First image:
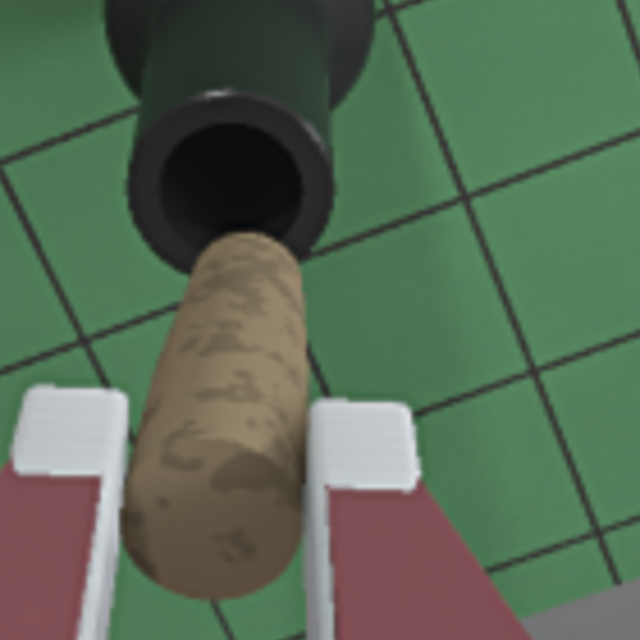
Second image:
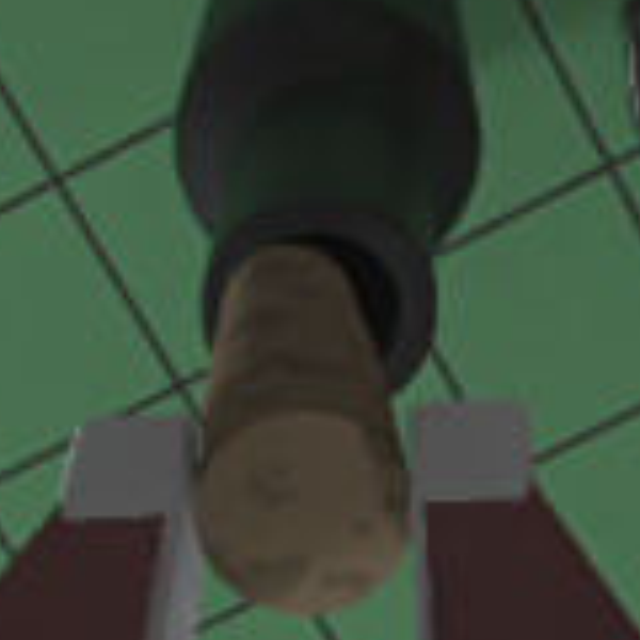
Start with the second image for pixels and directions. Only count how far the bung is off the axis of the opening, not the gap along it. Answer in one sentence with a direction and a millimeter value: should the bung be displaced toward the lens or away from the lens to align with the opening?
It should be displaced 4.1 mm away from the lens.
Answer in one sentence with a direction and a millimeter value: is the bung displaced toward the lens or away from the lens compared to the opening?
It is displaced 4.1 mm toward the lens.
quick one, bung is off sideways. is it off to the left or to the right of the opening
to the left
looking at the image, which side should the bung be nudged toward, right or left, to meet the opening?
right
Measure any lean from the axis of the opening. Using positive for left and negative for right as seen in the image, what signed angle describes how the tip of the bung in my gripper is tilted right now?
3°
